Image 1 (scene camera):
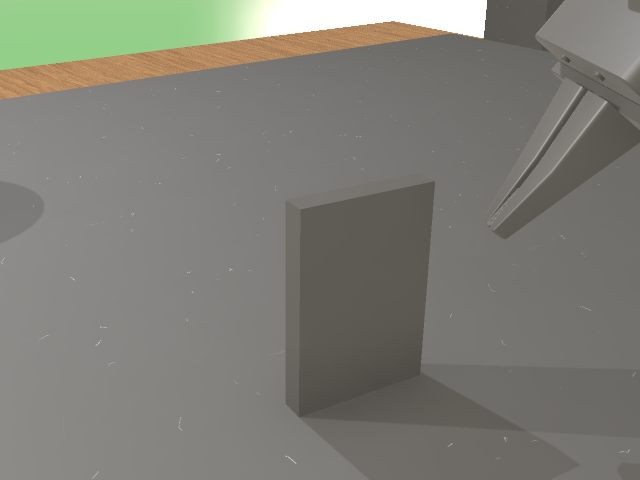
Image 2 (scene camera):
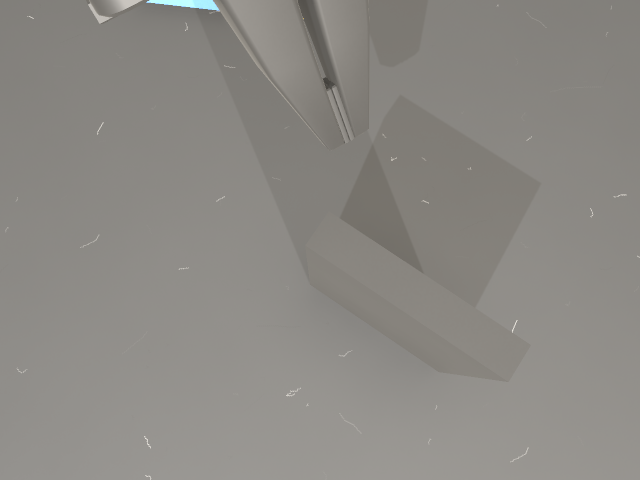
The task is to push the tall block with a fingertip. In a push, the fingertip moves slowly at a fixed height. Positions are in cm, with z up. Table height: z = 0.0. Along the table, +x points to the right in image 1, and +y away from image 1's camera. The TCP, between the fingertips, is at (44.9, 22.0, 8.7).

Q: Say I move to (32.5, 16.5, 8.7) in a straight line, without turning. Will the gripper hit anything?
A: No
